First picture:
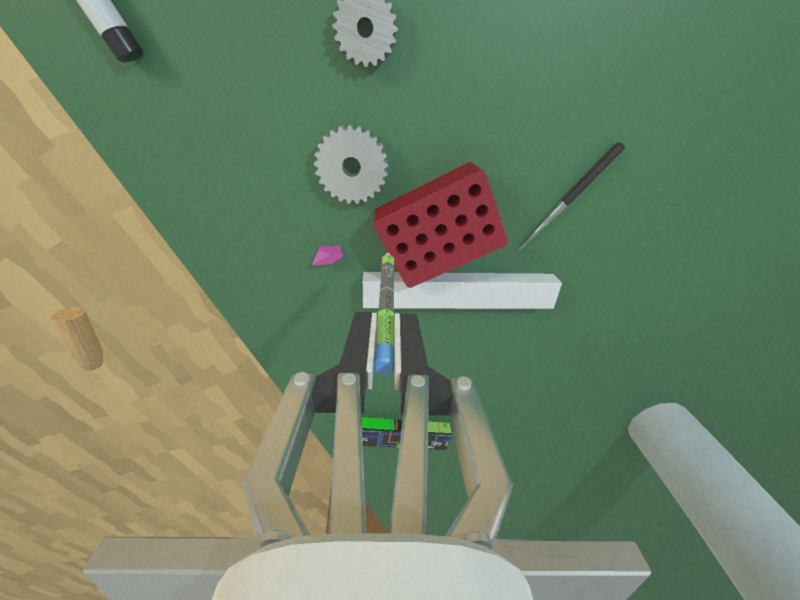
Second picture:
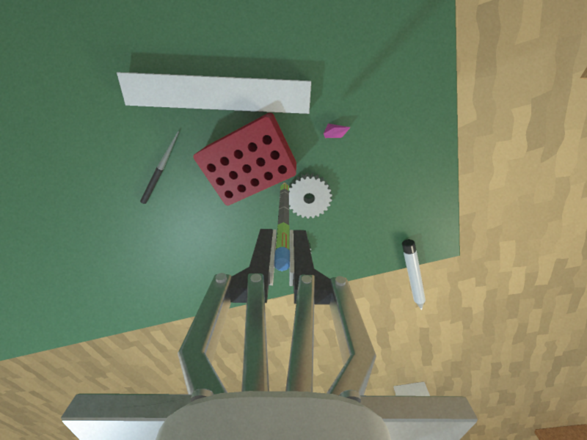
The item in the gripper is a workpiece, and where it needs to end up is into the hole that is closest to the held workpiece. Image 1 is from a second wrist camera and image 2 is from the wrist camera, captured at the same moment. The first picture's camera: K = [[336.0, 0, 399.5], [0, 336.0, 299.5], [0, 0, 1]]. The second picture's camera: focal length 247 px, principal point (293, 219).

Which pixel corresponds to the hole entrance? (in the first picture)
(392, 230)

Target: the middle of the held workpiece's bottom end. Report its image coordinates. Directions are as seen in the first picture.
(388, 253)

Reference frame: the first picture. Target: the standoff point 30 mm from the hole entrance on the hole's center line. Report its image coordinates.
(394, 245)

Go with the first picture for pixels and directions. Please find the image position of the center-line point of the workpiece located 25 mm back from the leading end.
(387, 269)

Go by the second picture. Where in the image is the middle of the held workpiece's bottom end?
(284, 182)

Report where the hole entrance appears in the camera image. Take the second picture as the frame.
(282, 169)

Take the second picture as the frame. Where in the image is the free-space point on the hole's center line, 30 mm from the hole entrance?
(280, 179)

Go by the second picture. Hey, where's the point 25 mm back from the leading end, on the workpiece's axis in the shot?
(284, 194)

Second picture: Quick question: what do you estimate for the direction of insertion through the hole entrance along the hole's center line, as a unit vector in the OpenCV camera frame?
[0.02, -0.49, 0.87]

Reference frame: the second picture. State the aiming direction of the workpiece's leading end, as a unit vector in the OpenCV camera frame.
[-0.02, -0.51, 0.86]

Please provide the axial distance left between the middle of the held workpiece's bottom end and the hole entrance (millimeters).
39.8 mm

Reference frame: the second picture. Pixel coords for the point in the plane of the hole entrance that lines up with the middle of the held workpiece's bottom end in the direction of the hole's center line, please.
(286, 168)

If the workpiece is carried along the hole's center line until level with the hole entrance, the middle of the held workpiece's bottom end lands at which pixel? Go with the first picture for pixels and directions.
(386, 231)

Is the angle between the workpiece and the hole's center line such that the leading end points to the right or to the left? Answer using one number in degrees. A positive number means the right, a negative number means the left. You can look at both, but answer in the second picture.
-2

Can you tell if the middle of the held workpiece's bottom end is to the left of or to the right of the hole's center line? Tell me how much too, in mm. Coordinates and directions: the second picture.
Right, 4.5 mm

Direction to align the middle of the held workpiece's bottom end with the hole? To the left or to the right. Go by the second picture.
Left

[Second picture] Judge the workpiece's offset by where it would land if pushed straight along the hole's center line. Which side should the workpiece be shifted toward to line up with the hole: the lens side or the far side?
the far side

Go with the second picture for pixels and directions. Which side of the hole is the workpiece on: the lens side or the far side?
the lens side

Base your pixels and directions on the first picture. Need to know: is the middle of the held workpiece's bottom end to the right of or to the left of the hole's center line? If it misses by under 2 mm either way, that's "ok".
Left

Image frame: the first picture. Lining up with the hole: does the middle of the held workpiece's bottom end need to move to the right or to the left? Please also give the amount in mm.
Right, 4.8 mm

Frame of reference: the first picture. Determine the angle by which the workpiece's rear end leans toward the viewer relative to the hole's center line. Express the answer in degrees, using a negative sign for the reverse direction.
+1

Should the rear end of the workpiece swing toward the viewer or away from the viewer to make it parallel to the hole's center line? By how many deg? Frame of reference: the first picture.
Away, 1°
